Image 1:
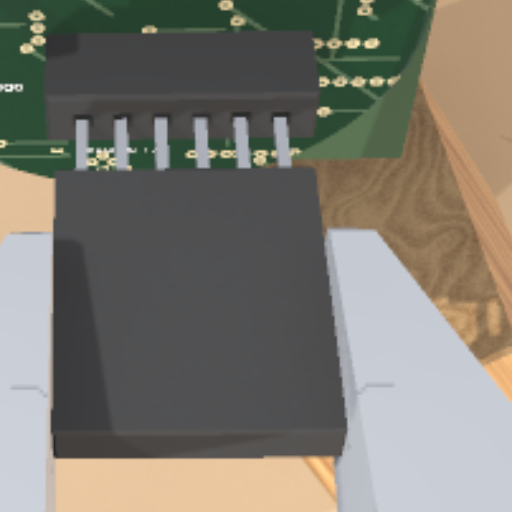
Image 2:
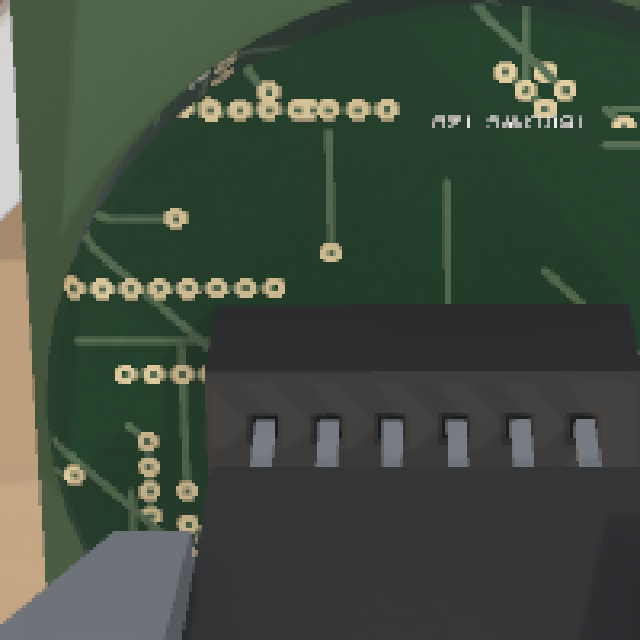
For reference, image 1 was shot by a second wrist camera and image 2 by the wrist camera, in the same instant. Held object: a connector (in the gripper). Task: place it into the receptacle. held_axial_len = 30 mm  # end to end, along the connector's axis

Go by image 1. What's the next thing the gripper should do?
It's lined up and straight, so push it straight in.
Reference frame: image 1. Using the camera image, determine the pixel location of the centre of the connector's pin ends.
(180, 121)
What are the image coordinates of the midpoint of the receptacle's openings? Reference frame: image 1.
(181, 119)
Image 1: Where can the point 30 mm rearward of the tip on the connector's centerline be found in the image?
(198, 443)
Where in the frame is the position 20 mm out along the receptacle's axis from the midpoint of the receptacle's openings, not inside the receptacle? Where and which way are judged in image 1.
(192, 322)
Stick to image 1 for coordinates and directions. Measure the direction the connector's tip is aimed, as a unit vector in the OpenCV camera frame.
[0.01, -0.74, 0.67]
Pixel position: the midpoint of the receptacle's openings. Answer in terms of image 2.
(423, 428)
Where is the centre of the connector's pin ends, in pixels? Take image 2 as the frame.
(424, 428)
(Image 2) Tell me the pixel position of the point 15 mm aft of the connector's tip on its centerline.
(426, 617)
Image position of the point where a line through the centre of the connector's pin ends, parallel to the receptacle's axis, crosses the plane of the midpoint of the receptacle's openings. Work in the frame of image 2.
(424, 427)
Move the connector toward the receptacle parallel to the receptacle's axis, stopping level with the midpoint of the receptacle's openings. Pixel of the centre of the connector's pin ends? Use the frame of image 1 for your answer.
(180, 120)
